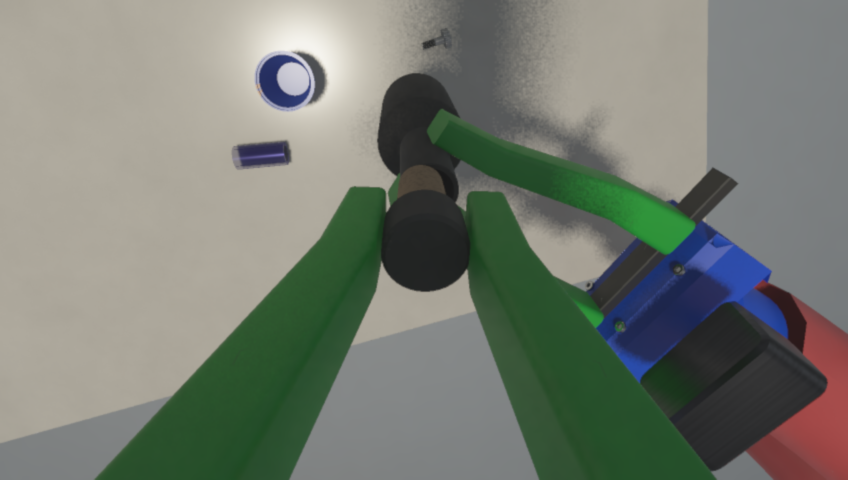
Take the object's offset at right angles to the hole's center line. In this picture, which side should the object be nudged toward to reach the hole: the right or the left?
It should be nudged toward the right.

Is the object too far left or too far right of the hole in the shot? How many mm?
Left, 2.5 mm

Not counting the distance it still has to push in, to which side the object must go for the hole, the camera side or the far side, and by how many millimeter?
To the far side, 2.3 mm.

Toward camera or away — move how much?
2.3 mm away from the camera.

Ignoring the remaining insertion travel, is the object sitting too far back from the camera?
No.
